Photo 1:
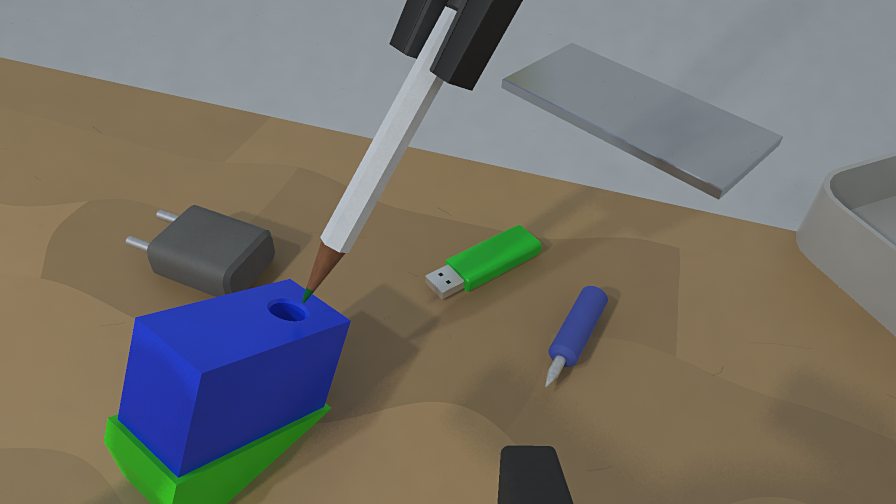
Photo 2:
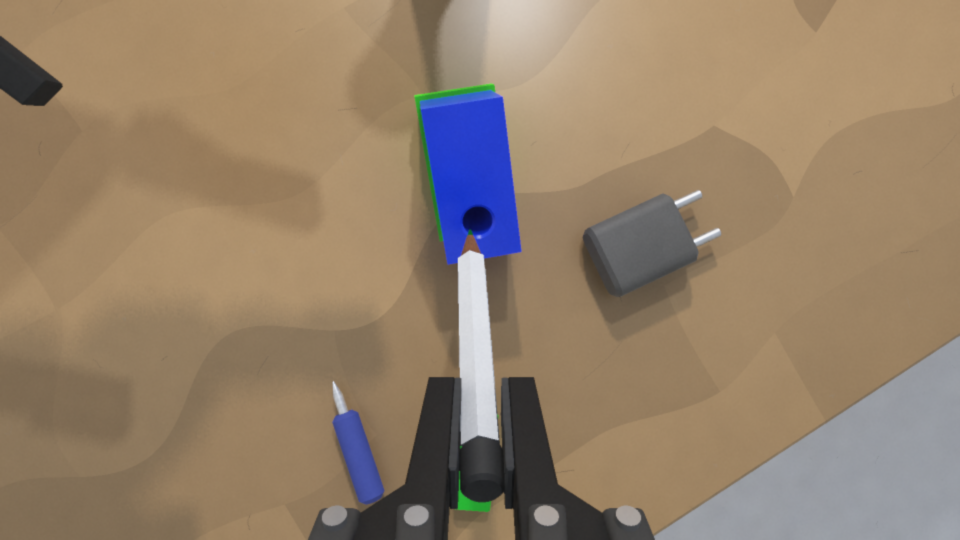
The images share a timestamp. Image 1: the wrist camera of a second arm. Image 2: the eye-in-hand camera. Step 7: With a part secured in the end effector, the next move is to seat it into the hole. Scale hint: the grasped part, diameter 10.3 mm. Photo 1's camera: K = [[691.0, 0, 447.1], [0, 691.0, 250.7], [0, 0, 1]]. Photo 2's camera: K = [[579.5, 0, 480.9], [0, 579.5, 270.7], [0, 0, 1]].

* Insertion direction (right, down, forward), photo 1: [-0.31, 0.88, 0.36]
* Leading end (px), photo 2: [470, 230]
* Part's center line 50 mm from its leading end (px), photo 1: [376, 169]
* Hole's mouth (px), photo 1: [288, 309]
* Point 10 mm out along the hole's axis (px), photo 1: [295, 283]
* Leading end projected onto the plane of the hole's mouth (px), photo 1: [300, 314]
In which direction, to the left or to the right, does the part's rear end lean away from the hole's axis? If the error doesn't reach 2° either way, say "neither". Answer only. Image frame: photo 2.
Left
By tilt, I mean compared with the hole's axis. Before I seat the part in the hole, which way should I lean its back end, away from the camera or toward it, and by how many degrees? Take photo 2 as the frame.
Toward the camera, by 12 degrees.
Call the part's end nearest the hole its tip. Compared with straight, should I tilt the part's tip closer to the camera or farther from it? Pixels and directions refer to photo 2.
Farther from the camera.
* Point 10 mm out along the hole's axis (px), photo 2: [480, 229]
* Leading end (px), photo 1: [303, 302]
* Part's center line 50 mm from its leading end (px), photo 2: [474, 312]
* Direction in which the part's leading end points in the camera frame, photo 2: [-0.04, -0.56, 0.82]
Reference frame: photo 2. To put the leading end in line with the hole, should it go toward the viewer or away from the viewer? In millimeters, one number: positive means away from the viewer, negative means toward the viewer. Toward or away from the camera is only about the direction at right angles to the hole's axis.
-1.0
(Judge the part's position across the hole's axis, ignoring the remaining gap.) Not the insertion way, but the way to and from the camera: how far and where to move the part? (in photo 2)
1.0 mm closer to the camera
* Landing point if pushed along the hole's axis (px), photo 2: [468, 227]
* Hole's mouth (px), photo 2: [477, 221]
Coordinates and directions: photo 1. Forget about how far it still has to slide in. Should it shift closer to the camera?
No
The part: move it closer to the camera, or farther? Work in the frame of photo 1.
Farther
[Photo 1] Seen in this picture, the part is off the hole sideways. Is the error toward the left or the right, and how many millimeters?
Toward the right, 4.0 mm
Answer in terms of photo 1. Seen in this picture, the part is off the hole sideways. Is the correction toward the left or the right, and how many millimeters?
Toward the left, 4.0 mm
